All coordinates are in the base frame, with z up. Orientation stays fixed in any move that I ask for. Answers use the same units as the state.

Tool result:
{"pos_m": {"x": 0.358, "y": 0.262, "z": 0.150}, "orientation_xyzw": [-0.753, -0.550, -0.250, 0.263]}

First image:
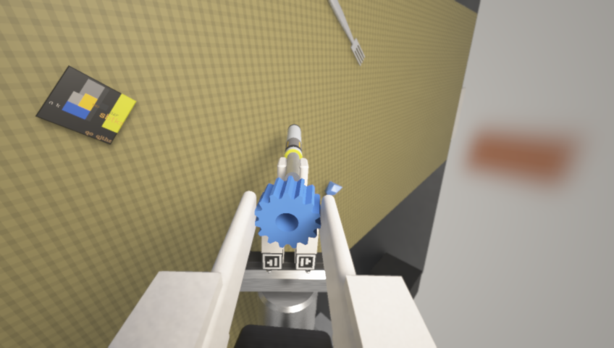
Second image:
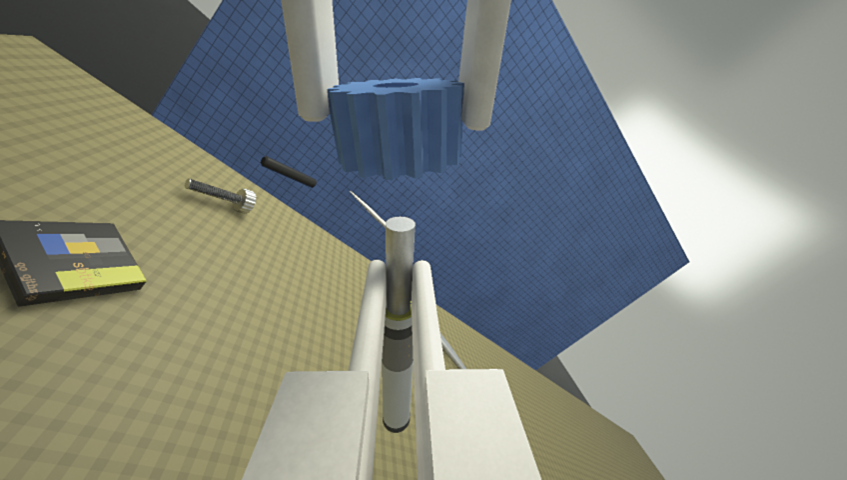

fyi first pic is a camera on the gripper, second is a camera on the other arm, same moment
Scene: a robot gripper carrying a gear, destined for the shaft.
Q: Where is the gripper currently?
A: {"x": 0.358, "y": 0.262, "z": 0.150}
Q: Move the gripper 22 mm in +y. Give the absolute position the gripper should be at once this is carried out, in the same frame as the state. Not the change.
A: {"x": 0.358, "y": 0.284, "z": 0.150}
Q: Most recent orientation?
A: [-0.753, -0.550, -0.250, 0.263]
